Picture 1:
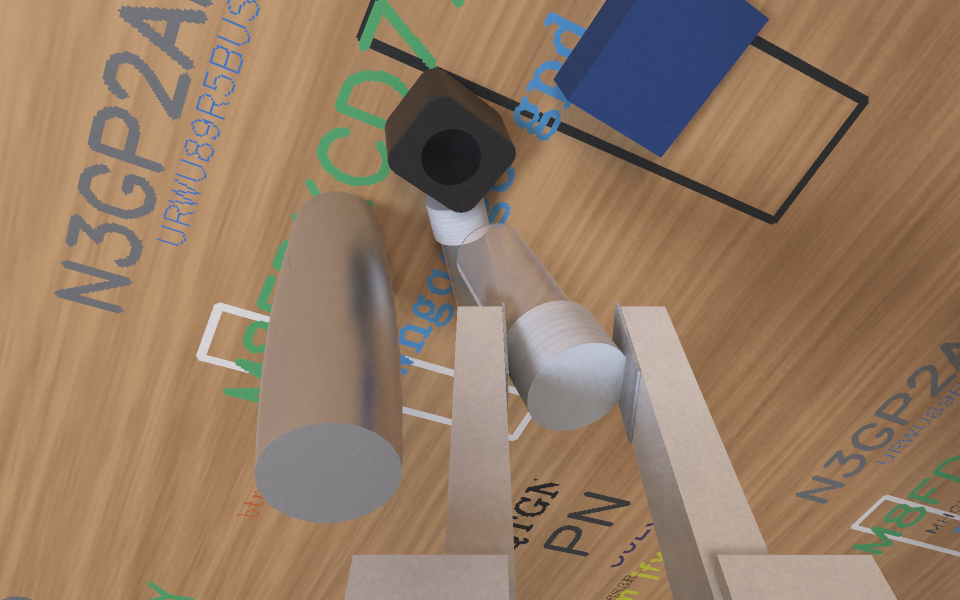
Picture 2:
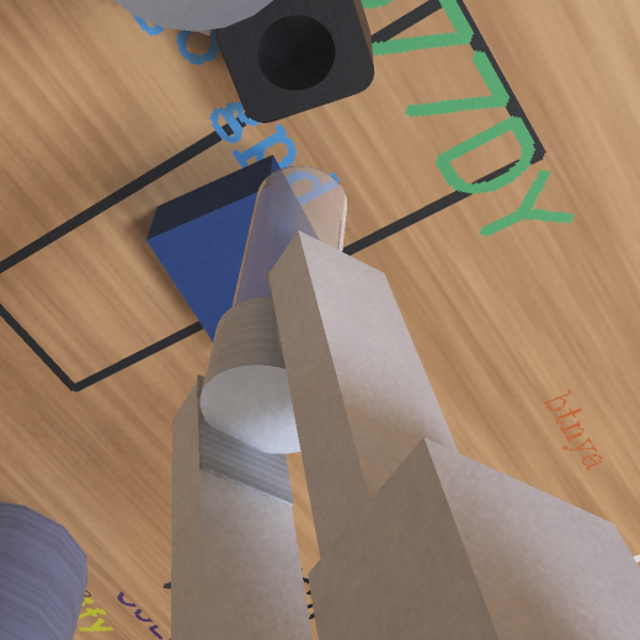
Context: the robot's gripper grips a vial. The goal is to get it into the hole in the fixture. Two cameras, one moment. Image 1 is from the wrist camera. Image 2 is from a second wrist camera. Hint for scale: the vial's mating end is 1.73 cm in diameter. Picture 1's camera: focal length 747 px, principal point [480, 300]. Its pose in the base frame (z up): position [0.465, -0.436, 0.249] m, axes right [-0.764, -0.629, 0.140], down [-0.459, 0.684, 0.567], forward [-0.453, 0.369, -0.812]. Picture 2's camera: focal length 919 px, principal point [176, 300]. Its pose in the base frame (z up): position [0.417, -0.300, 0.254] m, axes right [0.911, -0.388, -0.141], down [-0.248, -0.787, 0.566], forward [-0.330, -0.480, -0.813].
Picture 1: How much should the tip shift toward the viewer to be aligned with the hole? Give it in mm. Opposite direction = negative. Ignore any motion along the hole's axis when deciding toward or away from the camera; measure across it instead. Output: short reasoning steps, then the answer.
Picture 1: tip at [489, 253], hole at [451, 157]
Picture 2: tip at [302, 199], hole at [296, 53]
Let g be the gap along the axis, d the offset away from picture 1's camera, and s the offset to the right in picture 1
s ≈ 3.1 mm
In picture 1 it looks 24.4 mm out along the axis: 0.42 g + 0.91 d - 0.01 s = 24.4
In picture 2 it looks 3.9 mm across the axis (right is positive): -0.97 d - 0.22 s = 3.9
Solving: g = 68.4 mm, d = -4.7 mm
So: -4.7
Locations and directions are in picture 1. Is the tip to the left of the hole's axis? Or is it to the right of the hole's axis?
Right
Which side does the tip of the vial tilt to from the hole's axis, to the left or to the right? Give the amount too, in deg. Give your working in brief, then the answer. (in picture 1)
Tip at [489, 253]
50 mm back along its center line: [573, 379]
If it were straight, that would be at [529, 390]
The difference has a component of 45.3 px to the right
At about 5.29 px/mm, that's 45.3 / 5.29 = 8.6 mm
Its rear end leans asin(8.6 / 50) = 10° that way, so its tip points to the left
So: Left, 10 degrees
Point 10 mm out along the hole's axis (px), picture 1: [454, 171]
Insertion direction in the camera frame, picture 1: [-0.14, -0.57, 0.81]
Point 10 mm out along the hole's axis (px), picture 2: [294, 68]
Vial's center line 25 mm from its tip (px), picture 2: [287, 287]
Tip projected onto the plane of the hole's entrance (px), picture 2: [309, 70]
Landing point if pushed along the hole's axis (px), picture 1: [457, 141]
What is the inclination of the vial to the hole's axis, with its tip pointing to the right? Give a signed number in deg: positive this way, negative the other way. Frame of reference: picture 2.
3
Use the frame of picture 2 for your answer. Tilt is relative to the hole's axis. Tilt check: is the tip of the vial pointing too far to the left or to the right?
right
